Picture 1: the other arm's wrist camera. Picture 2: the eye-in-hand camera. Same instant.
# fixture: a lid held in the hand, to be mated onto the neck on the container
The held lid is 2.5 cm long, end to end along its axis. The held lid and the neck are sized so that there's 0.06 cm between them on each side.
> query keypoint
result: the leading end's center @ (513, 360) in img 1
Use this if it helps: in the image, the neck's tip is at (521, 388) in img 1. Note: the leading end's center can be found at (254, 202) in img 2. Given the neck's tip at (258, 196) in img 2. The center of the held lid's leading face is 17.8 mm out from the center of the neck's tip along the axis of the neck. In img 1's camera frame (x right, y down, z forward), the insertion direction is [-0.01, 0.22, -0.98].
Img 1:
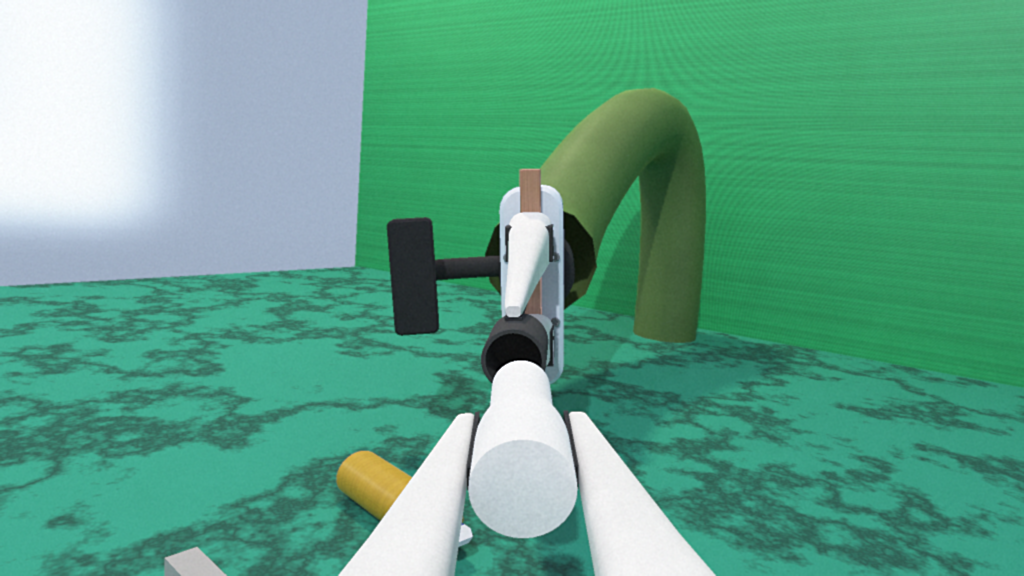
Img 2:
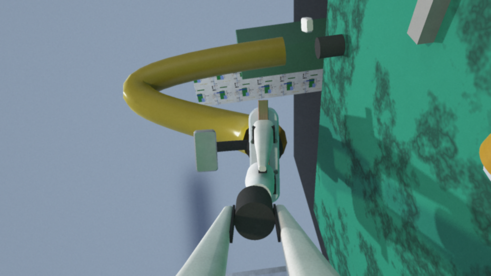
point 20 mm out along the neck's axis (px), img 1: (520, 364)
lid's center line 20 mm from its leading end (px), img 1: (518, 344)
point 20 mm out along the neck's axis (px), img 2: (257, 207)
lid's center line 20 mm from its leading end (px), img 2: (254, 217)
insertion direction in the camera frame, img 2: [0.07, -0.13, 0.99]
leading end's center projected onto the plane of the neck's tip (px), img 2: (255, 193)
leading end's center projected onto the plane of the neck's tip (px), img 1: (513, 381)
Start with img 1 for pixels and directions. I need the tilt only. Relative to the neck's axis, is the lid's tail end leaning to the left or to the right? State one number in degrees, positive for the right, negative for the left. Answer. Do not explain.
4
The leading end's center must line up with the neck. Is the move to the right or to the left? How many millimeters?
right, 2.3 mm
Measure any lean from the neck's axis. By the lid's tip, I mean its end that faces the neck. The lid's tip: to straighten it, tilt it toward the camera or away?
Away, by 3°.
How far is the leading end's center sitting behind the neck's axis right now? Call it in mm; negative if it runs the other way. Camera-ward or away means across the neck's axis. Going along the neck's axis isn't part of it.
-2.1
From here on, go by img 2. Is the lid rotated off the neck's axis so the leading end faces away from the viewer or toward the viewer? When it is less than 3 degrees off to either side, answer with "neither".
toward
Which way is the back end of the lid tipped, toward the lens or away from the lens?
Away from the lens
